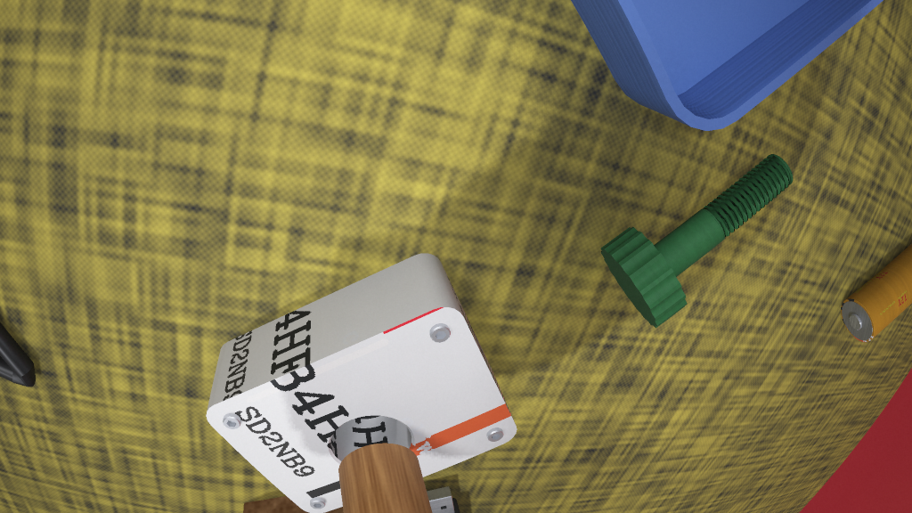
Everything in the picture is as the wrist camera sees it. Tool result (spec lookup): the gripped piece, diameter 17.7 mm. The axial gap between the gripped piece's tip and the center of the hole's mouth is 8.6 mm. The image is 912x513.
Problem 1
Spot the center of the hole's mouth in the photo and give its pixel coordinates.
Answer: [371, 445]
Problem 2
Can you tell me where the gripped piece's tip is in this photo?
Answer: [378, 468]
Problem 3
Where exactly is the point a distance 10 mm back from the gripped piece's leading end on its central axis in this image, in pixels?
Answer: [386, 506]
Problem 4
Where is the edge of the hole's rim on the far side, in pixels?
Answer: [375, 469]
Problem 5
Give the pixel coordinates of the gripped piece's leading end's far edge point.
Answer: [382, 490]
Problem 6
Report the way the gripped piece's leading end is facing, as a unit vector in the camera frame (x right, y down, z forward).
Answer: [-0.25, -0.49, 0.84]
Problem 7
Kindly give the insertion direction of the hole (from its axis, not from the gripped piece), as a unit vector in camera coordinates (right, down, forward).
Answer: [-0.22, -0.47, 0.85]
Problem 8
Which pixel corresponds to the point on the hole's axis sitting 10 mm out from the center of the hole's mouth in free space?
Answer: [376, 478]
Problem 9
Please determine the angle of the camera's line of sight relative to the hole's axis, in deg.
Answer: 50
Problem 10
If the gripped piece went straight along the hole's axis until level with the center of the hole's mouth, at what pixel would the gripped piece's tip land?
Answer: [374, 440]
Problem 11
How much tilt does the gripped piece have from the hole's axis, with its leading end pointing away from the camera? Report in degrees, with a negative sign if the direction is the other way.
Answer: -1
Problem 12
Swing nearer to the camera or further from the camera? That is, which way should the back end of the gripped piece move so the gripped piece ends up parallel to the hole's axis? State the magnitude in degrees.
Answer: 1° nearer
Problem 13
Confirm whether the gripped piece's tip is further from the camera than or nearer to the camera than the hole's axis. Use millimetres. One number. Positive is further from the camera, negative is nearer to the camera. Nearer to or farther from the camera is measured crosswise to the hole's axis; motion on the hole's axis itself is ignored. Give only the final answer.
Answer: -1.7
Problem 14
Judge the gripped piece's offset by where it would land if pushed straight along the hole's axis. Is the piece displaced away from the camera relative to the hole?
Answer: No
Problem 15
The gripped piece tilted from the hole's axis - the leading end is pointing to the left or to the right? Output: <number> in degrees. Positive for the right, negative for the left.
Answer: -2
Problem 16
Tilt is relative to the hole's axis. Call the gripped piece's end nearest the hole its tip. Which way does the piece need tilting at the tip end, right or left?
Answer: Right
